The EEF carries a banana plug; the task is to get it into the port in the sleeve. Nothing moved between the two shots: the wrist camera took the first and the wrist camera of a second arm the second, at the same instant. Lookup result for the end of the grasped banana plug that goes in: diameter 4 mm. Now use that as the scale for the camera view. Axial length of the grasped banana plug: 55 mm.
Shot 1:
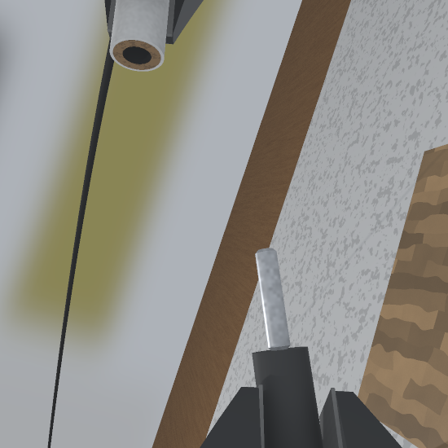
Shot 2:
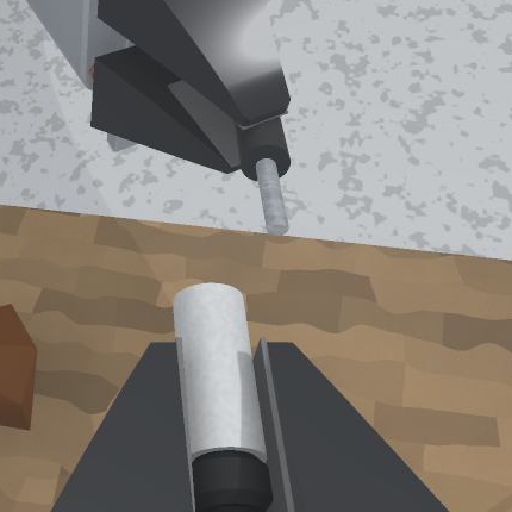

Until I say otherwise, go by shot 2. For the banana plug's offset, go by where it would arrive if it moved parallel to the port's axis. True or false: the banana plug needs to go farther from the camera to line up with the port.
False

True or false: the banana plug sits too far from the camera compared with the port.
True

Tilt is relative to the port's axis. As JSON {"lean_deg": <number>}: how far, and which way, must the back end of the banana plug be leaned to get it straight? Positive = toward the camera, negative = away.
{"lean_deg": 10}

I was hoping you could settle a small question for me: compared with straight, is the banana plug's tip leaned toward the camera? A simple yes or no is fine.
Yes

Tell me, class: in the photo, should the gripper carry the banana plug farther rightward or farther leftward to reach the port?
It should carry it farther leftward.

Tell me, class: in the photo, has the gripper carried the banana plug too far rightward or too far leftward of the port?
It has carried it too far rightward.
